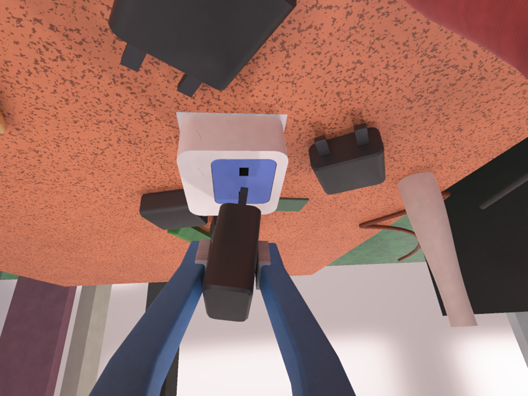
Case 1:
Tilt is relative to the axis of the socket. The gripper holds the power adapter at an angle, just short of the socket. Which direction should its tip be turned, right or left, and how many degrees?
Left, 9 degrees
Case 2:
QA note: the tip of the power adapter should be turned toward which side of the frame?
Left
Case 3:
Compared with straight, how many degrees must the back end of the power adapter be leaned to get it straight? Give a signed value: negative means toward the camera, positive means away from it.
+6°
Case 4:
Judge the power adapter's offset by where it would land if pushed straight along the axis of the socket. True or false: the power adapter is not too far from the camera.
False
